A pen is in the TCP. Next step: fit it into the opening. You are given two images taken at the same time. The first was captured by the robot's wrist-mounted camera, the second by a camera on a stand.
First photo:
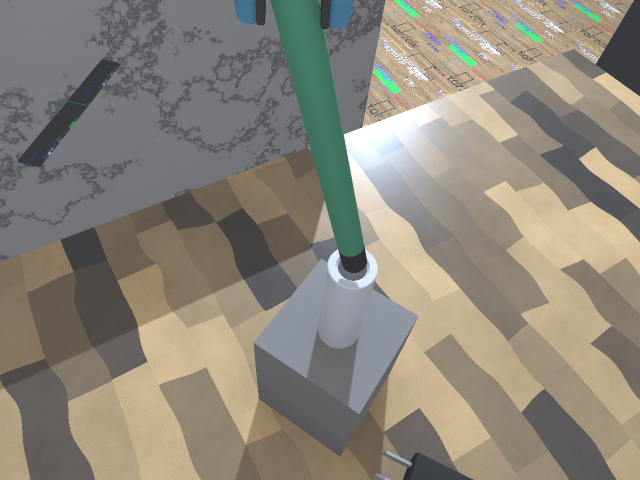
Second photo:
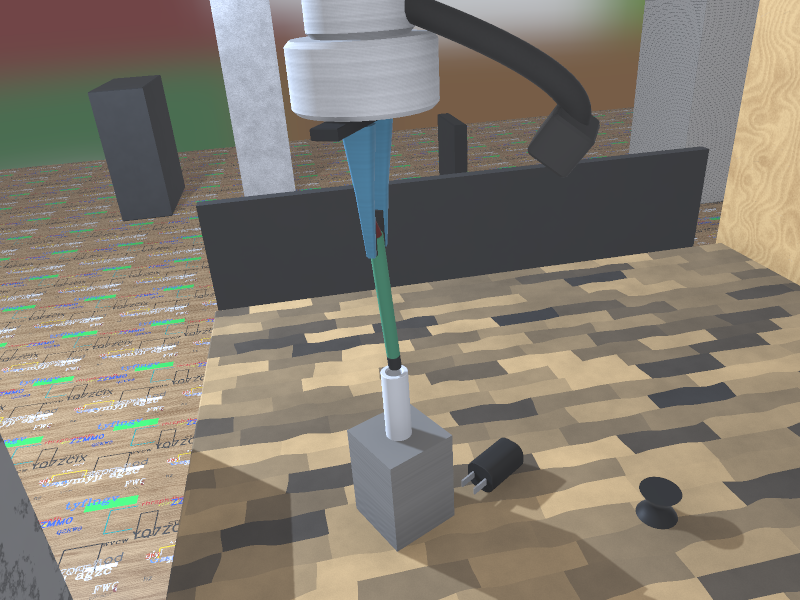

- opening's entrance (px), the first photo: (352, 266)
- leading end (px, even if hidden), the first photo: (354, 263)
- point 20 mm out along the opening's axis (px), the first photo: (359, 236)
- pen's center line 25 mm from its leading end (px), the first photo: (346, 226)
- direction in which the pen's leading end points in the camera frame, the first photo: [0.17, 0.53, 0.83]
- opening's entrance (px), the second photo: (394, 371)
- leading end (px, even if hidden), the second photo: (395, 366)
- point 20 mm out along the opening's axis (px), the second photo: (392, 347)
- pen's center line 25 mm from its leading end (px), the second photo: (391, 341)
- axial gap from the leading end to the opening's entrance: 4 mm
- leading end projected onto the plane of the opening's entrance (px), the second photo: (395, 371)
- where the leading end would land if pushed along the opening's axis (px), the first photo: (353, 268)
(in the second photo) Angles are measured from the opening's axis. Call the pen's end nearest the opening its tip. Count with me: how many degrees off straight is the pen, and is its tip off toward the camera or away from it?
13.7 degrees, away from the camera.
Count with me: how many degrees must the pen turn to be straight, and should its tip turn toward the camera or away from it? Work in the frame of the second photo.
13.7 degrees, toward the camera.
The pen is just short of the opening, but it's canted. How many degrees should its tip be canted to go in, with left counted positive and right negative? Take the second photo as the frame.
+3.0°
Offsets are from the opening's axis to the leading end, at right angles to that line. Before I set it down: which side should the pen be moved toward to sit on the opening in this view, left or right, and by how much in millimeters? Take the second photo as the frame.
Left, 1 millimeter
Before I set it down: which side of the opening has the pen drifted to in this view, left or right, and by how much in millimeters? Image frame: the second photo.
Right, 1 millimeter
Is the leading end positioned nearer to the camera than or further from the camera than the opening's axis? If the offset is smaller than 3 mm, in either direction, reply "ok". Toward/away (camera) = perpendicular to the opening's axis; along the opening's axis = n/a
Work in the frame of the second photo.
ok
